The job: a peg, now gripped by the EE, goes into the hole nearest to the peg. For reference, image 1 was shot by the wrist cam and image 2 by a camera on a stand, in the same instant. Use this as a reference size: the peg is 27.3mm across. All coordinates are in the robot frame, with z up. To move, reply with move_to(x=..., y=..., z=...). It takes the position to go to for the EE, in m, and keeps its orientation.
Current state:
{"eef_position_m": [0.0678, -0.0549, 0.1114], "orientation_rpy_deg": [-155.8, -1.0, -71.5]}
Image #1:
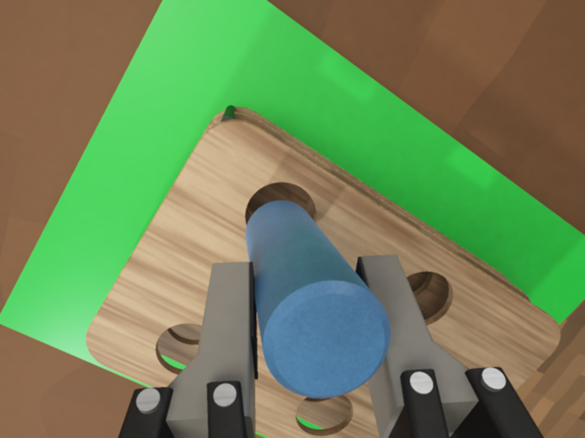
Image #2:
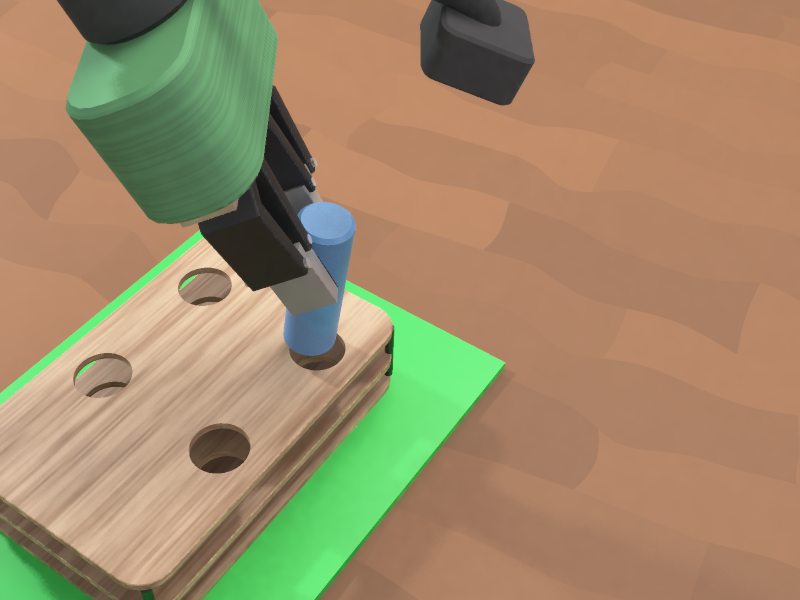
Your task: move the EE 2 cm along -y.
move_to(x=0.0678, y=-0.0749, z=0.1114)
